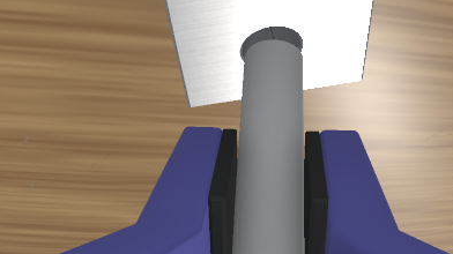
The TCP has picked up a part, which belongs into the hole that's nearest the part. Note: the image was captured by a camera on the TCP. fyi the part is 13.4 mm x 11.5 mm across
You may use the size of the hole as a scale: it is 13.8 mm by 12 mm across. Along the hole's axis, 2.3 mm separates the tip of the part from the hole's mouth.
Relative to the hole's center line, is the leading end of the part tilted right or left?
right

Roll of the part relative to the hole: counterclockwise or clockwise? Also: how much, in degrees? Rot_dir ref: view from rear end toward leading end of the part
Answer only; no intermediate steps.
clockwise, 2°

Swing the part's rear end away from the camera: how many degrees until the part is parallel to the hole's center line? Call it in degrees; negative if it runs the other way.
0

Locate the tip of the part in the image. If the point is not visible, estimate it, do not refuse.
[273, 57]

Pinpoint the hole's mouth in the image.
[271, 48]

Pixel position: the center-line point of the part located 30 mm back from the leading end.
[269, 196]

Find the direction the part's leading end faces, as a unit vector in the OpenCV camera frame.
[0.01, -0.79, 0.61]

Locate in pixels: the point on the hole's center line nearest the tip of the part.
[273, 57]

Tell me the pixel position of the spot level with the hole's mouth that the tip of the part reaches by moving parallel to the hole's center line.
[271, 49]
